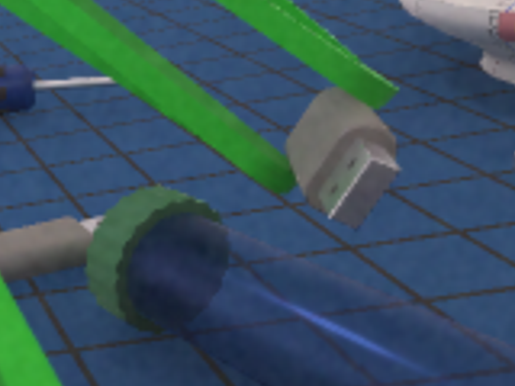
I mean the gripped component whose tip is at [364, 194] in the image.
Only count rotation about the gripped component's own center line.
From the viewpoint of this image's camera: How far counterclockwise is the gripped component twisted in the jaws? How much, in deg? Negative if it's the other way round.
+12

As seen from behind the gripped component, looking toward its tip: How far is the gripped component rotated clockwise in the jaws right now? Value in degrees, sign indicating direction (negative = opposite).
+12

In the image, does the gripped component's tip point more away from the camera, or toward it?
toward

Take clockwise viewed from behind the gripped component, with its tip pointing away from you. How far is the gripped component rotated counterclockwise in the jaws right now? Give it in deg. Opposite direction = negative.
-12
